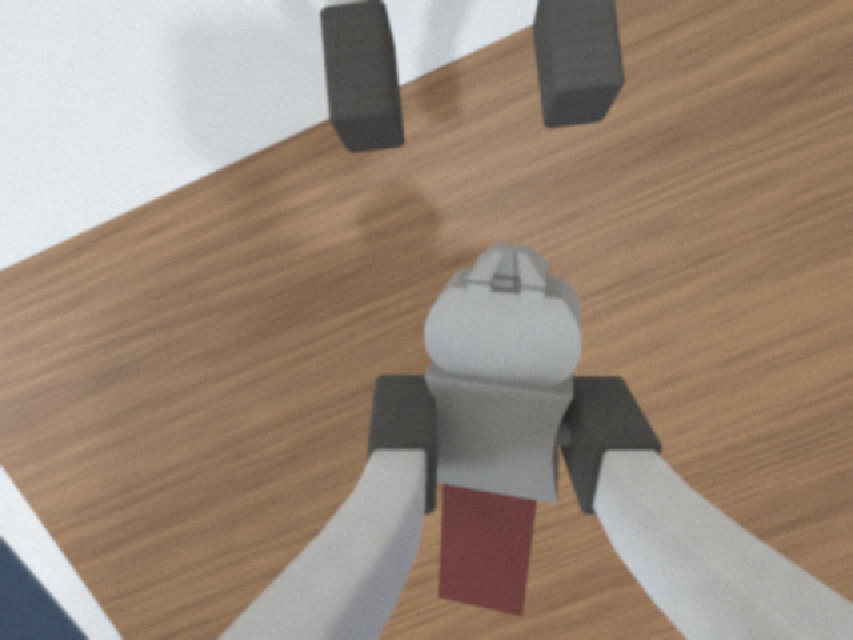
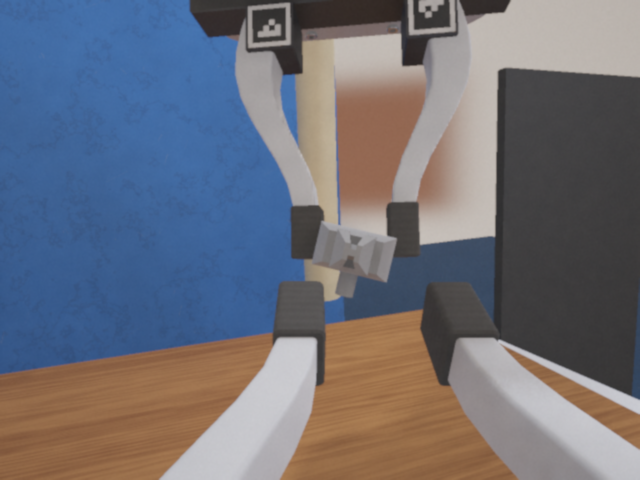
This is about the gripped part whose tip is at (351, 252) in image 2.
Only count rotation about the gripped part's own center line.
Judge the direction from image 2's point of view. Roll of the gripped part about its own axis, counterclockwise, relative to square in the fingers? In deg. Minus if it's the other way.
-15
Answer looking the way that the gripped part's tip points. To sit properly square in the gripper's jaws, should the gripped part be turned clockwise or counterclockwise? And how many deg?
Clockwise, 15°
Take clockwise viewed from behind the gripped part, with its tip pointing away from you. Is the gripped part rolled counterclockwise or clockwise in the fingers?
Counterclockwise
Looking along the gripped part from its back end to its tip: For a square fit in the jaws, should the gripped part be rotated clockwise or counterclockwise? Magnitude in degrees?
Clockwise, 15°
